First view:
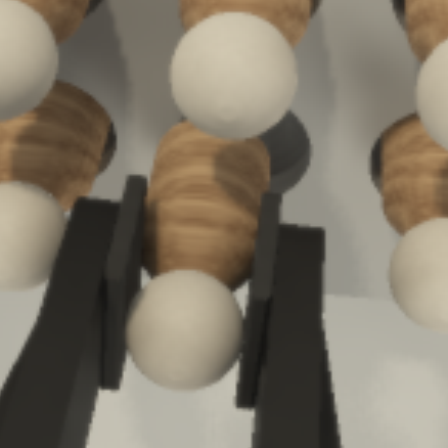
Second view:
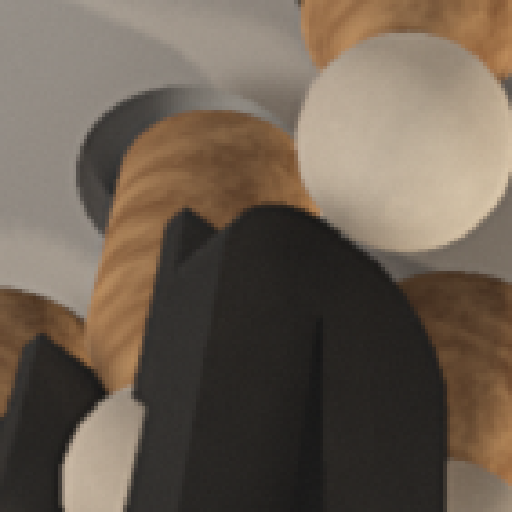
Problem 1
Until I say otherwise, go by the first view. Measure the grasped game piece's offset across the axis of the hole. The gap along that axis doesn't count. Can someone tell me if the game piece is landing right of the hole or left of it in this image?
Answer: It's landing left of it.
